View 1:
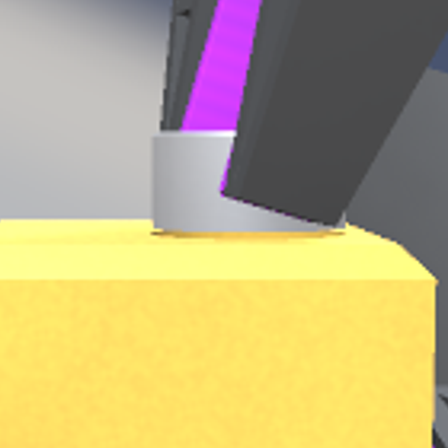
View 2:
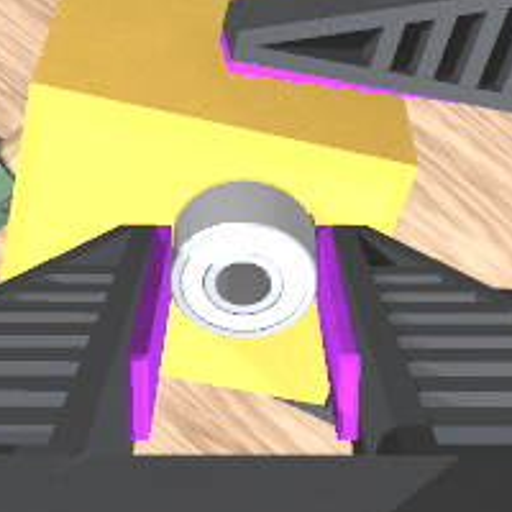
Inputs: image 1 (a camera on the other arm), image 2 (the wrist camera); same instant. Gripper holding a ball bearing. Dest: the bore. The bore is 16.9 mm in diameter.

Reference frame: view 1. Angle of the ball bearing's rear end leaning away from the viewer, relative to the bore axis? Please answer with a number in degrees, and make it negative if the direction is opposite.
0
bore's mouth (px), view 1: (247, 233)
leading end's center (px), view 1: (248, 227)
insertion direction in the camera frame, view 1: [0.00, 0.99, 0.12]
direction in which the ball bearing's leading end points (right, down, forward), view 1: [0.00, 0.99, 0.12]
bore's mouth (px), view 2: (244, 236)
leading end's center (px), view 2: (244, 239)
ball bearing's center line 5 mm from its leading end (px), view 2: (243, 266)
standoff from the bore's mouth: 1 mm
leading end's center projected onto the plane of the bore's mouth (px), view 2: (244, 236)
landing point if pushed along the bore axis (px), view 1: (248, 233)
